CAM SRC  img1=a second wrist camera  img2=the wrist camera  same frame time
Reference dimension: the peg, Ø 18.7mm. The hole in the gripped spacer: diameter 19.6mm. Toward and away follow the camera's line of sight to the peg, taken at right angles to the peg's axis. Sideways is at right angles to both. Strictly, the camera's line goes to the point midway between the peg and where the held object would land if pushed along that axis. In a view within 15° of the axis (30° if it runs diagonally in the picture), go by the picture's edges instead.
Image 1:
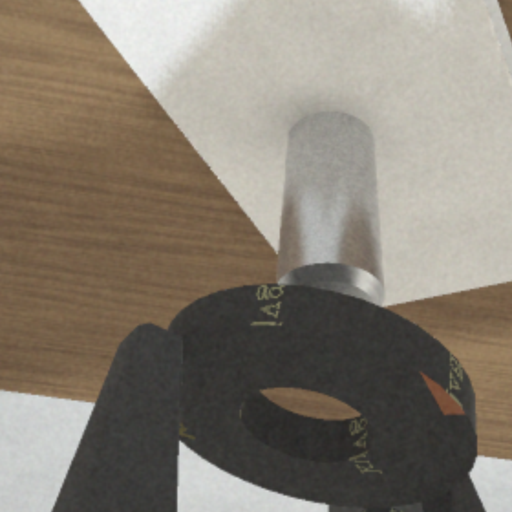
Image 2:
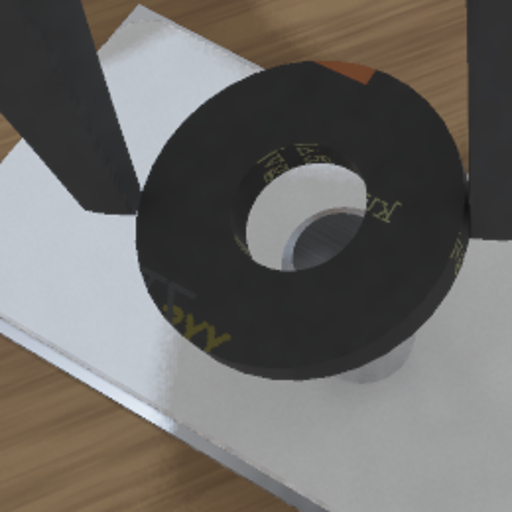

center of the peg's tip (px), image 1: (329, 306)
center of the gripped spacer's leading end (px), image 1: (313, 384)
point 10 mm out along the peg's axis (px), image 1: (329, 366)
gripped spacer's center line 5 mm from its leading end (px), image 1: (307, 418)
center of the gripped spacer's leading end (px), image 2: (311, 223)
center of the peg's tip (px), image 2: (339, 255)
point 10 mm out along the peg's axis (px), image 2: (331, 227)
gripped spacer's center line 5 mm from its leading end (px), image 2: (301, 209)
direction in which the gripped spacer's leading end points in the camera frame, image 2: [0.11, 0.38, 0.92]
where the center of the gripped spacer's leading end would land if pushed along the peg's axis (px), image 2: (324, 259)
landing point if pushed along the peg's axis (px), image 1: (315, 303)
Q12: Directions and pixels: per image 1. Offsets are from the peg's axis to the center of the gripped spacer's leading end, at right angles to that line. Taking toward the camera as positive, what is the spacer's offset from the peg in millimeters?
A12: 0.7 mm
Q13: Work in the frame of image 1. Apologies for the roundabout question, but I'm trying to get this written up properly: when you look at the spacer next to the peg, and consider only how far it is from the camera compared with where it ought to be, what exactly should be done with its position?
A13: Move it farther from the camera
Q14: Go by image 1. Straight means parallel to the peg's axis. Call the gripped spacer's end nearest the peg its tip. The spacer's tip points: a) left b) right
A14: b
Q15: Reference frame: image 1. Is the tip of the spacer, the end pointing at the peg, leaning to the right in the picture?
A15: Yes
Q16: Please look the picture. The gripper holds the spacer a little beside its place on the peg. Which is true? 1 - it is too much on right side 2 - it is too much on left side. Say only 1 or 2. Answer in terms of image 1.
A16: 2
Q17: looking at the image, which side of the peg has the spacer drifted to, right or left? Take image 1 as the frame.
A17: left
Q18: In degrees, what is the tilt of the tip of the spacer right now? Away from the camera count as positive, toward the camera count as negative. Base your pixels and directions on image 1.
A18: +4°
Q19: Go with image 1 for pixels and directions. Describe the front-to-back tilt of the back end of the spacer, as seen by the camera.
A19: Leaning toward the camera
